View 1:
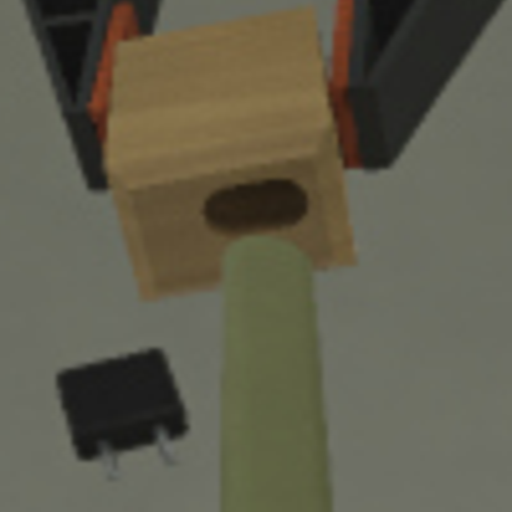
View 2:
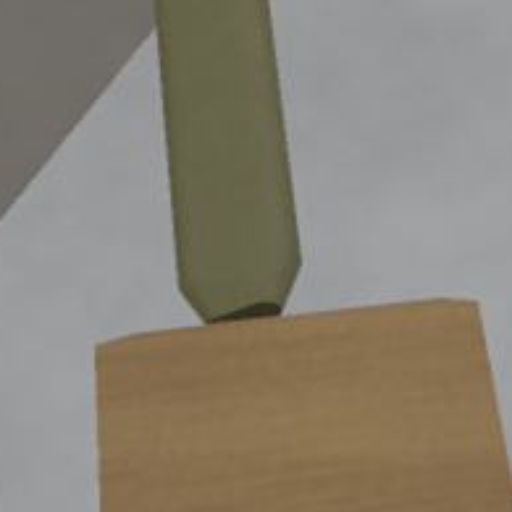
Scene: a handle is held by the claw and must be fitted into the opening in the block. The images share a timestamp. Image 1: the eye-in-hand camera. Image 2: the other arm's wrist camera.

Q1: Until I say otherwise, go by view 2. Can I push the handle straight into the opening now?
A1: No. Swing the handle's tail end 4° away from the camera, pivoting on its leading end. Twist it 23° counterclockwise, as seen from its tail end. Shift the handle 2.2 mm towards the camera. Then guide it straight in.
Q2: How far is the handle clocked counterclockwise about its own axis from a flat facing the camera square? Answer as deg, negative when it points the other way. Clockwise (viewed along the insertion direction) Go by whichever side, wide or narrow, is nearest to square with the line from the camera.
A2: -26
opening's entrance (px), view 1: (255, 207)
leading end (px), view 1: (267, 248)
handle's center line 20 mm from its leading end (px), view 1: (270, 334)
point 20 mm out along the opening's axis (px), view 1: (260, 301)
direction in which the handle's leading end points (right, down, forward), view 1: [-0.01, -0.65, 0.76]
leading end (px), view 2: (244, 318)
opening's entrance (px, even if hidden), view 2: (257, 362)
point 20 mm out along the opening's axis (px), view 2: (236, 158)
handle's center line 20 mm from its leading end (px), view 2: (223, 112)
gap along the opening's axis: 5.7 mm
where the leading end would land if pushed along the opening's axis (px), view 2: (250, 380)
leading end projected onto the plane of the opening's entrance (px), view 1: (265, 222)
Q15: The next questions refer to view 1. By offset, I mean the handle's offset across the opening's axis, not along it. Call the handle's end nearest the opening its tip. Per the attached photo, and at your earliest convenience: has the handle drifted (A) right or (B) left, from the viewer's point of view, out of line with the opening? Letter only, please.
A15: A
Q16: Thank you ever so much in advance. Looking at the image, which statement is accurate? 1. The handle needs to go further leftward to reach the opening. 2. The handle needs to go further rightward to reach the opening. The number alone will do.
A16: 1
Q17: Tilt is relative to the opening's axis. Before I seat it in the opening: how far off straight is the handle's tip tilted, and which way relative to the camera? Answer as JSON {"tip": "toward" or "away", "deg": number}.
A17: {"tip": "away", "deg": 4}
